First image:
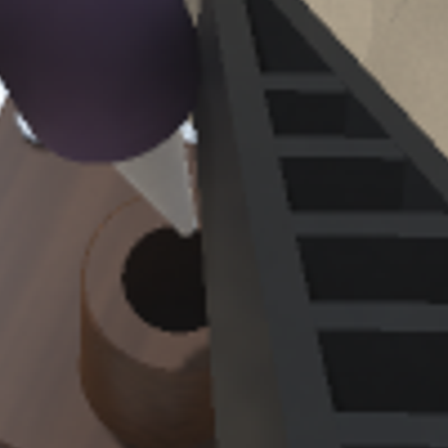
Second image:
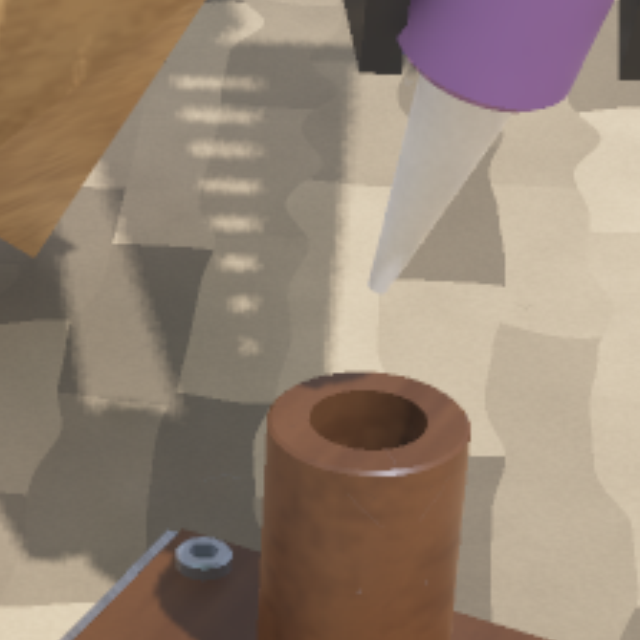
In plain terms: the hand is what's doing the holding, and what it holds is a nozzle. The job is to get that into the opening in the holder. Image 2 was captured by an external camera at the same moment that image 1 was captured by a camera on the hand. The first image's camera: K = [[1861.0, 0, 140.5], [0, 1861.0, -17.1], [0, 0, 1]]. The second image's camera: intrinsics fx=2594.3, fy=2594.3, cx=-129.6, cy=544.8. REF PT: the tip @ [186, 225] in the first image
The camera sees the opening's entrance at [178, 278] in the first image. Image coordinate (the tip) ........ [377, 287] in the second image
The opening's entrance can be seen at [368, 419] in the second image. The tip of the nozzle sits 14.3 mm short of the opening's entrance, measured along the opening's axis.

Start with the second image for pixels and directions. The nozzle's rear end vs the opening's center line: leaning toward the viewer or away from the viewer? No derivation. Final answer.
toward
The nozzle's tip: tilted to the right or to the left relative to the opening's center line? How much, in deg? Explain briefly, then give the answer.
Tip at [377, 287]
20 mm back along its center line: [458, 109]
If it were straight, that would be at [392, 85]
The difference has a component of 68.1 px to the right
At about 11.69 px/mm, that's 68.1 / 11.69 = 5.8 mm
Its rear end leans asin(5.8 / 20) = 17° that way, so its tip points to the left
So: left, 17°
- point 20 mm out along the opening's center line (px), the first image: [190, 204]
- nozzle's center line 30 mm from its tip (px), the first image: [97, 50]
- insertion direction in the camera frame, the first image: [-0.04, 0.47, 0.88]
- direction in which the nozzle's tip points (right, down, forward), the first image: [0.25, 0.56, 0.79]
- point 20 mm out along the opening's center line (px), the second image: [381, 230]
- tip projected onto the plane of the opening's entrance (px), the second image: [368, 420]
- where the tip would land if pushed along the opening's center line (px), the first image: [178, 276]
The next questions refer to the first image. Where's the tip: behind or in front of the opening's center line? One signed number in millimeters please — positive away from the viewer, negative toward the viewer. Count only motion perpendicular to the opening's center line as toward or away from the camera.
0.2
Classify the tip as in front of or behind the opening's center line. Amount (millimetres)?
behind, 0.2 mm
